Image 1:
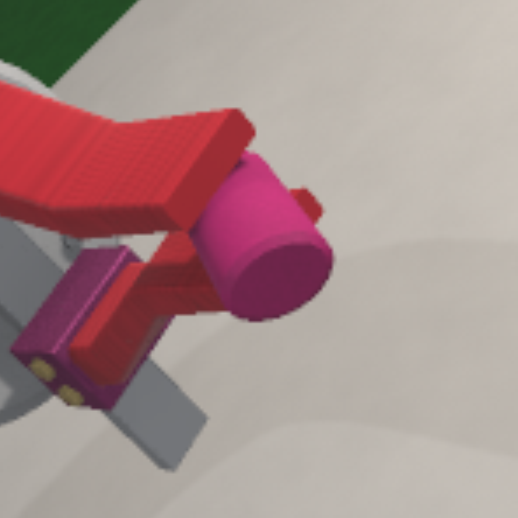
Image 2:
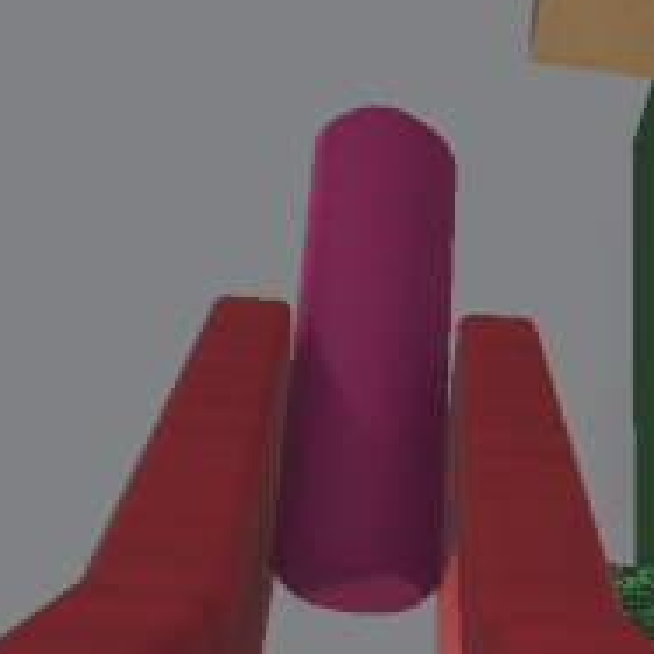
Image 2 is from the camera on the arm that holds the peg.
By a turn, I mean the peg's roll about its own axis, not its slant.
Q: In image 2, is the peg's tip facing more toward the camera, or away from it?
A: away
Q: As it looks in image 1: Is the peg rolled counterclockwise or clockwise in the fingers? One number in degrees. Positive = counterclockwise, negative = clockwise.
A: -11
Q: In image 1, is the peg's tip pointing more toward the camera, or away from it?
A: toward
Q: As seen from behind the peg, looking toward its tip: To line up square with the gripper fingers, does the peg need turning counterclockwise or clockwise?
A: clockwise
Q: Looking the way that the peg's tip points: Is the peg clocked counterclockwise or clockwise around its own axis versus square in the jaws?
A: counterclockwise
